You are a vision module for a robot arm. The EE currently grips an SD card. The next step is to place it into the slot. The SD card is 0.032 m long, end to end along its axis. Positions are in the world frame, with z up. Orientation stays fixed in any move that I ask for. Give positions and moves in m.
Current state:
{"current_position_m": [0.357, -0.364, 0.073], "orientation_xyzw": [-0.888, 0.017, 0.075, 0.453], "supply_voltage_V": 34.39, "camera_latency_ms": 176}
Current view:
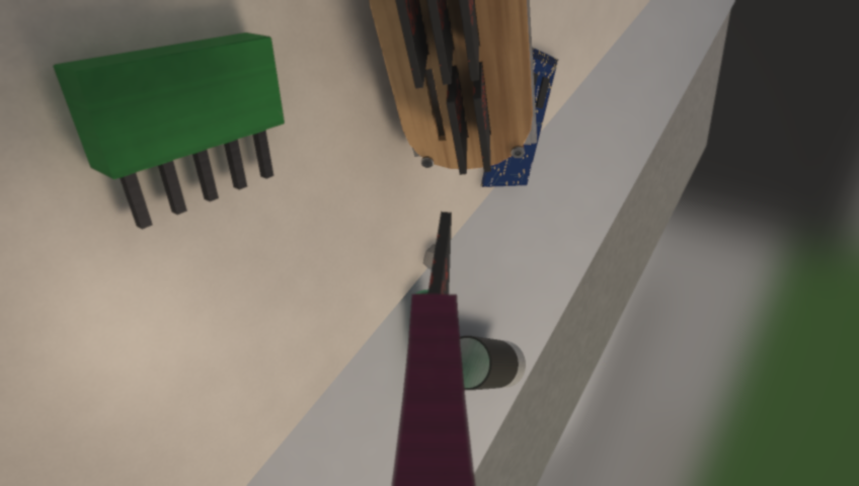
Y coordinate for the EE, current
-0.364

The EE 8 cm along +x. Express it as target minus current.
[0.080, 0.000, 0.000]

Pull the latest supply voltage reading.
34.39 V
